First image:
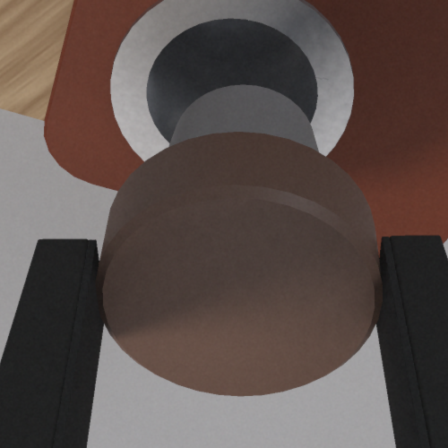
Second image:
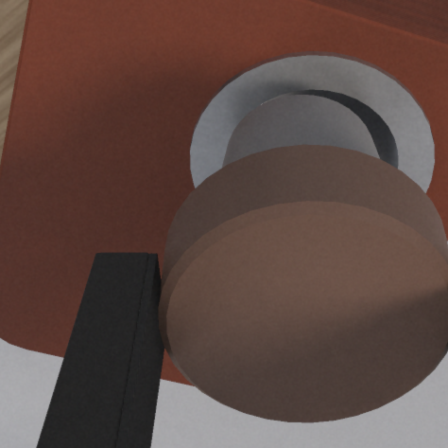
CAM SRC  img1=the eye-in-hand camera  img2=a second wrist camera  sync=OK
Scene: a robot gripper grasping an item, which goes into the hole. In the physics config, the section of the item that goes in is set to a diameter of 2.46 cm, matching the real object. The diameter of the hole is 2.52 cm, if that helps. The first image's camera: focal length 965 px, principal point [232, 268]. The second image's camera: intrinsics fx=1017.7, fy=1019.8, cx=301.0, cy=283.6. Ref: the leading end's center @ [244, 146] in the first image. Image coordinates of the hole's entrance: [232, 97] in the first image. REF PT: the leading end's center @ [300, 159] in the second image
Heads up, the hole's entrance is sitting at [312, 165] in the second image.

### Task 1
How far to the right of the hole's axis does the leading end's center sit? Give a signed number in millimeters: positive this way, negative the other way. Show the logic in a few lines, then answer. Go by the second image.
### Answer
Leading end at [300, 159], hole at [312, 165]
Gap along the axis ≈ 5.7 mm
Pushed straight in, it lands at [300, 137]
Its miss has a component of 11.5 px to the left
Scale that way ≈ 6.92 px/mm
Offset = 11.5 / 6.92 = 1.7 mm
=> -1.7
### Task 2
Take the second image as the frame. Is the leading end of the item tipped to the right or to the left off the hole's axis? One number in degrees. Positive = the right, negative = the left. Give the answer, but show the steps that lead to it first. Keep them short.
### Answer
Leading end at [300, 159]
30 mm back along its center line: [308, 306]
If it were straight, that would be at [303, 306]
The difference has a component of 5.2 px to the right
At about 8.58 px/mm, that's 5.2 / 8.58 = 0.6 mm
Its tail end leans asin(0.6 / 30) = 1° that way, so its leading end points to the left
=> -1
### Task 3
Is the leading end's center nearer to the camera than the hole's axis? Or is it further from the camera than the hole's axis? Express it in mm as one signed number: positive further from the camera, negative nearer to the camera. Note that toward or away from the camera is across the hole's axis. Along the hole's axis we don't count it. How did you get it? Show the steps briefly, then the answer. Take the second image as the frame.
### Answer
The second image: leading end at [300, 159], hole at [312, 165]
The first image: leading end at [244, 146], hole at [232, 97]
Let g be the gap along the axis, d the offset away from the second image's camera, and s the offset to the right in the second image
s ≈ -1.7 mm
In the second image it looks -0.8 mm out along the axis: 0.57 g + 0.82 d + 0.01 s = -0.8
In the first image it looks 7.1 mm out along the axis: 0.52 g - 0.85 d + 0.04 s = 7.1
Solving: g = 5.7 mm, d = -4.9 mm
=> -4.9
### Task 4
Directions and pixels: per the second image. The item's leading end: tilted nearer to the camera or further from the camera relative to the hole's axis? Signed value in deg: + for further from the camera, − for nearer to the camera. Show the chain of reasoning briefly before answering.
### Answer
Leading end at [300, 159]
30 mm back along its center line: [308, 306]
If it were straight, that would be at [303, 306]
The difference has a component of 0.0 px nearer to the camera
At about 6.33 px/mm, that's 0.0 / 6.33 = 0.0 mm
Its tail end leans asin(0.0 / 30) = 0° that way
=> 0
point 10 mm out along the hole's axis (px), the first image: [231, 135]
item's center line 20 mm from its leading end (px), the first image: [240, 233]
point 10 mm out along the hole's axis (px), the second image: [313, 206]
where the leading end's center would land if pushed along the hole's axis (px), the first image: [244, 125]
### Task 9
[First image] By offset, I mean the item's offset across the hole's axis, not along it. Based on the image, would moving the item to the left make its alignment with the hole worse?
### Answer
No
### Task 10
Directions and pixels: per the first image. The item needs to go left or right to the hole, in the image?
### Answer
Left
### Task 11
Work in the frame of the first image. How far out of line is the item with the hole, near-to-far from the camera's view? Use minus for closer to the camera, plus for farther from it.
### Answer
+4.8 mm
